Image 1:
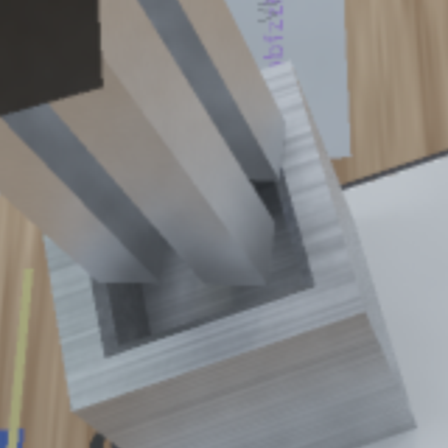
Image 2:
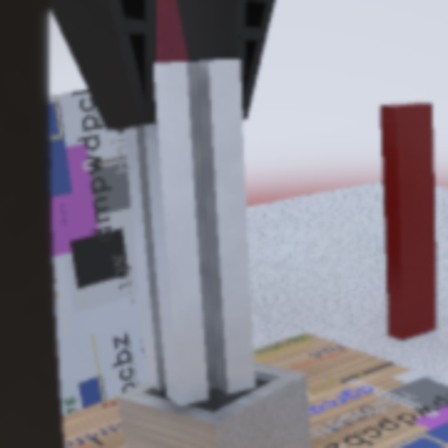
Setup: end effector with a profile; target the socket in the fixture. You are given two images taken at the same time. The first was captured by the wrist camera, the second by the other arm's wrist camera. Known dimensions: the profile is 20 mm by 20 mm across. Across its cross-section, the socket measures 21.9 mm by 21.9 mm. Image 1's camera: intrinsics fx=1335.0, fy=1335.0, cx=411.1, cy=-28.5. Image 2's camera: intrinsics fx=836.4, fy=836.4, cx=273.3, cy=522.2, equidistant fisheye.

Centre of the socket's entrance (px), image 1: (188, 224)
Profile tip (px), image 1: (193, 200)
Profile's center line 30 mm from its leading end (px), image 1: (116, 96)
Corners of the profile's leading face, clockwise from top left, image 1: (125, 121), (285, 121), (268, 285), (97, 282)
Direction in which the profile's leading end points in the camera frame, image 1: [0.11, 0.49, 0.87]
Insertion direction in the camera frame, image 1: [0.11, 0.53, 0.84]
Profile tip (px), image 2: (200, 384)
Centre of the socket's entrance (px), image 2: (211, 384)
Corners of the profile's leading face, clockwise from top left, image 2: (147, 381), (218, 365), (255, 387), (180, 406)
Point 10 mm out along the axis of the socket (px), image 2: (206, 346)
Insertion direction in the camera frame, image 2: [0.08, 0.85, 0.53]
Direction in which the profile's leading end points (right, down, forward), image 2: [0.04, 0.86, 0.51]
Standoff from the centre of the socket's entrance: 0.6 mm
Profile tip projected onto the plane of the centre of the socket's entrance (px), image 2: (200, 386)
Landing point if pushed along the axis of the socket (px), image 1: (195, 202)
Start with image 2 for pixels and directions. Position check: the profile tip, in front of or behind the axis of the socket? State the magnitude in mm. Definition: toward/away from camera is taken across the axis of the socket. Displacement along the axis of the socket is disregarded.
In front, 0.7 mm
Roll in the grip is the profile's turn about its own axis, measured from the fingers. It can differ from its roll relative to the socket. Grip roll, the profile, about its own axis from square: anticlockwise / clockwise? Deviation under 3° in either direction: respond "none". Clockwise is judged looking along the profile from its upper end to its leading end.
Clockwise
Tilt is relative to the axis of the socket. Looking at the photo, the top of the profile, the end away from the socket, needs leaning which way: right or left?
left
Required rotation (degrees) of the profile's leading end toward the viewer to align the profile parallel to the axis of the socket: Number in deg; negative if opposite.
-1
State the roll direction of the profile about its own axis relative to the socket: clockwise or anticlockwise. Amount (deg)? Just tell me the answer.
Clockwise, 21°
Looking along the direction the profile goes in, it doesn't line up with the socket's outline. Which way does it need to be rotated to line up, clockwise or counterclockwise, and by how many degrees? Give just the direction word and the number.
counterclockwise 21
